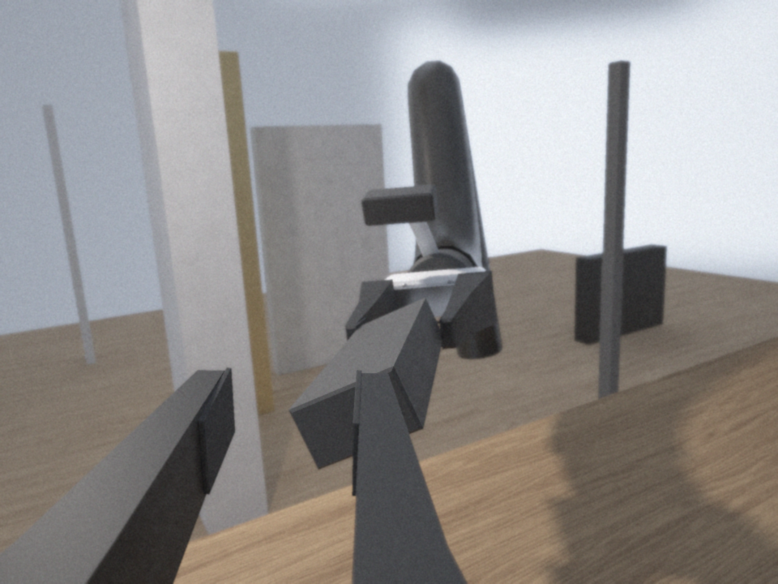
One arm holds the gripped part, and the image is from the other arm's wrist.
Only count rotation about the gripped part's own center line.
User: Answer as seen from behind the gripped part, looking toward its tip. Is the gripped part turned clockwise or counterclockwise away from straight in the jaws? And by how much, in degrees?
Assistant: clockwise, 19°
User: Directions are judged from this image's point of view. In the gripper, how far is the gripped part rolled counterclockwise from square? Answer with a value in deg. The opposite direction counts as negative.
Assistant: 19
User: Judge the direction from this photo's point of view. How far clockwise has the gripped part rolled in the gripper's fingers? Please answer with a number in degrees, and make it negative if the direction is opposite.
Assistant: -19
